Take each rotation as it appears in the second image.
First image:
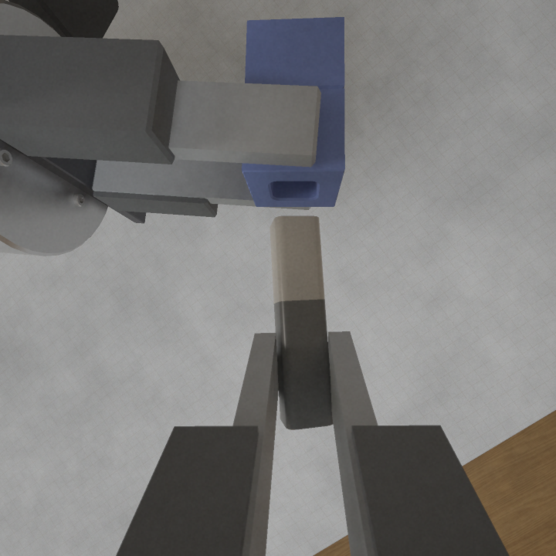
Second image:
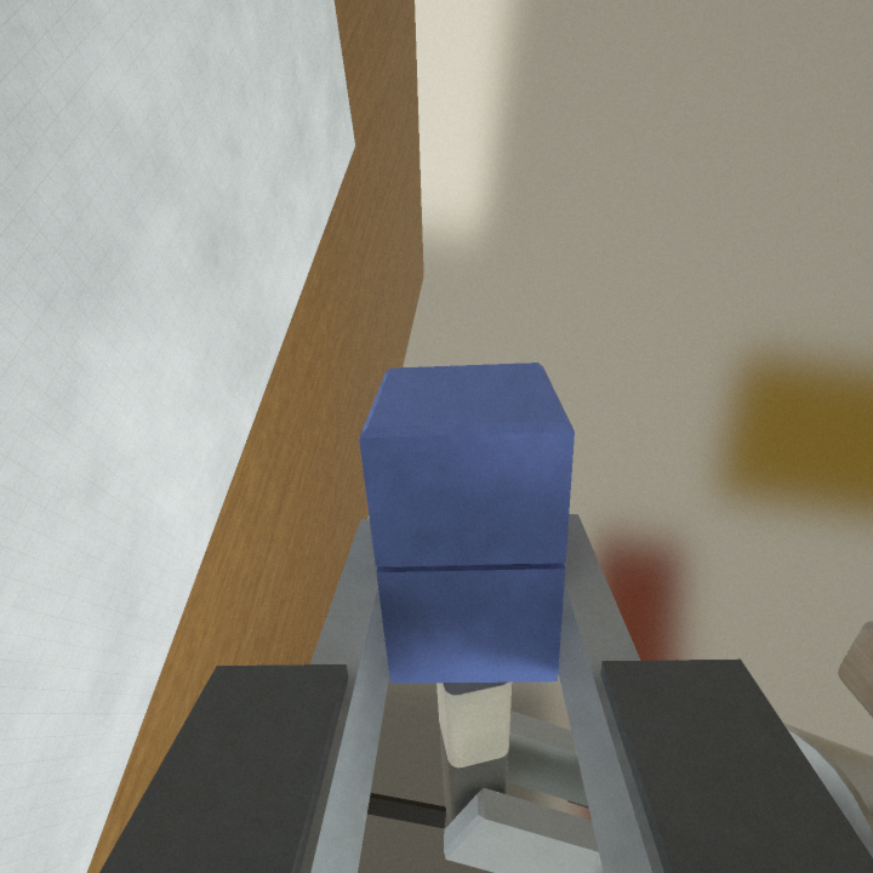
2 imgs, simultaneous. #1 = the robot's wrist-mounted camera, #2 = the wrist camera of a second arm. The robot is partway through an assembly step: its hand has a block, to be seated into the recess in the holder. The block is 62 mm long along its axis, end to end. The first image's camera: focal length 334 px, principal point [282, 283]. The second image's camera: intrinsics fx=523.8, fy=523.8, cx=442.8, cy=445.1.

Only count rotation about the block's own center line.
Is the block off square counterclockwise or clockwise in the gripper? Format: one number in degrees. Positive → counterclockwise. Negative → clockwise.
14
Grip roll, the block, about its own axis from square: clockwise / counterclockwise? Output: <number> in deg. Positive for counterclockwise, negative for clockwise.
14
